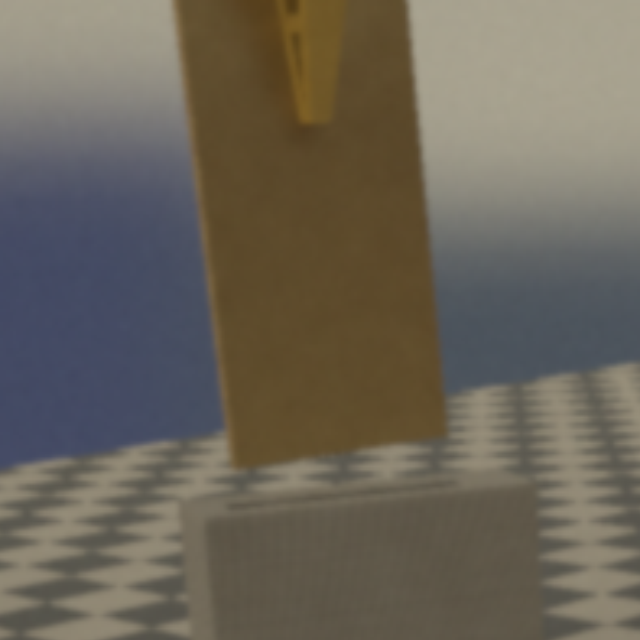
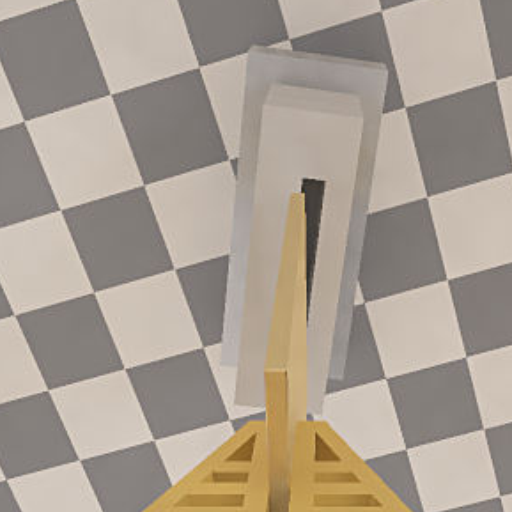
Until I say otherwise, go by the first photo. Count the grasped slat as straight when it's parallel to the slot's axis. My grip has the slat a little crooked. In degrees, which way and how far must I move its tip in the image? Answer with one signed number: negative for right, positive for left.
2°

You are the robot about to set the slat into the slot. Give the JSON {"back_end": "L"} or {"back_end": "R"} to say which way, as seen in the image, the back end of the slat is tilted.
{"back_end": "L"}

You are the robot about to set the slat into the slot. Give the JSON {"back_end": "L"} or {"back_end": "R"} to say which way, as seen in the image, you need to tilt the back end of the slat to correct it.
{"back_end": "R"}
